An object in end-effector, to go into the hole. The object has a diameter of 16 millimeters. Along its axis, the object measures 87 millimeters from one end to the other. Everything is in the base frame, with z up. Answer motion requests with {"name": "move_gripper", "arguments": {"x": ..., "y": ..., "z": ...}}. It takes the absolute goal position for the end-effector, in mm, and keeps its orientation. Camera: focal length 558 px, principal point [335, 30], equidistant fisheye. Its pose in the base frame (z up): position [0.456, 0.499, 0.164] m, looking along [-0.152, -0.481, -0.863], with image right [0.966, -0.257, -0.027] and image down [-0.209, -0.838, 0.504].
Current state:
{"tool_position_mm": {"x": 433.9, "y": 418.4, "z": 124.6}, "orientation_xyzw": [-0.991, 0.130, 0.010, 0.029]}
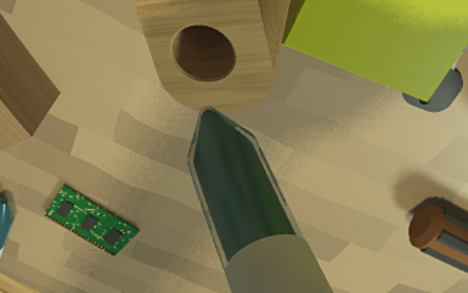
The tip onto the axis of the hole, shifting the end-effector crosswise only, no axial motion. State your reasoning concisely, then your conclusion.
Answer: Now at {"x": 433.9, "y": 418.4, "z": 124.6}
Move by {"x": -4.0, "y": 4.8, "z": 0.0}
x: 433.9 - 4.0 = 429.9
y: 418.4 + 4.8 = 423.2
z: 124.6 + 0.0 = 124.6
So: {"name": "move_gripper", "arguments": {"x": 429.9, "y": 423.2, "z": 124.6}}

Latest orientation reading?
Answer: [-0.991, 0.130, 0.010, 0.029]

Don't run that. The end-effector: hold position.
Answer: {"name": "move_gripper", "arguments": {"x": 433.9, "y": 418.4, "z": 124.6}}
